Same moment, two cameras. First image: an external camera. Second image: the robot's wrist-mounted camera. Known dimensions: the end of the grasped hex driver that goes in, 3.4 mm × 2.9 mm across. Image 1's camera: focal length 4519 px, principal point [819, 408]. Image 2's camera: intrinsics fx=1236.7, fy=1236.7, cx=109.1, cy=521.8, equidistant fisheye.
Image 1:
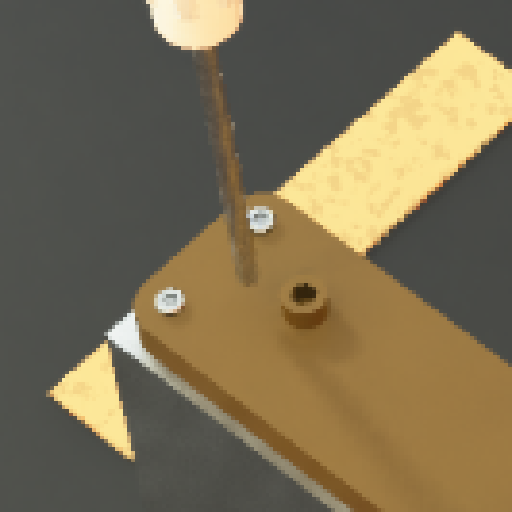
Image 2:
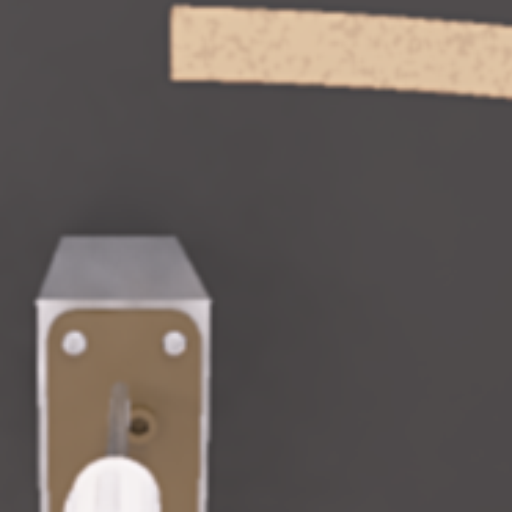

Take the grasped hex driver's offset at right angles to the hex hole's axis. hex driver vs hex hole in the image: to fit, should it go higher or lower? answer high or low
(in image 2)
low
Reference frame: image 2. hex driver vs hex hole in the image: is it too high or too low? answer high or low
high
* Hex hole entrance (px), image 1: [303, 294]
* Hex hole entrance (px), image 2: [138, 426]
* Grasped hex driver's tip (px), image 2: [120, 389]
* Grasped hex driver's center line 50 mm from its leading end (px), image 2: [116, 465]
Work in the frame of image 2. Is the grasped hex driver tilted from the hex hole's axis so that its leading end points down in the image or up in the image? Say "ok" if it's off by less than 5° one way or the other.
ok
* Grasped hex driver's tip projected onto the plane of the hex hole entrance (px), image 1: [249, 281]
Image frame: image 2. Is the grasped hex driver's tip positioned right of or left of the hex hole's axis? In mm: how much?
Left, 3.6 mm
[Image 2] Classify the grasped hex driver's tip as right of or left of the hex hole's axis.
Left
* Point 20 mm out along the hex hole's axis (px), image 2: [141, 454]
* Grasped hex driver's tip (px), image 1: [248, 278]
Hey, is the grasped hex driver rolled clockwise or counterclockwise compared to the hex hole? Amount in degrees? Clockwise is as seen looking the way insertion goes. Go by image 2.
Unclear from this view: probably between 32° clockwise and 6° counterclockwise. A closer look or another angle would help.
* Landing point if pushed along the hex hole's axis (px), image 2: [120, 388]
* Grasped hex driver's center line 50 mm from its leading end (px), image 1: [211, 82]
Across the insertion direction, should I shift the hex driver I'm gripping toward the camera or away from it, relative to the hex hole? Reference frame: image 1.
I should shift it toward the camera.
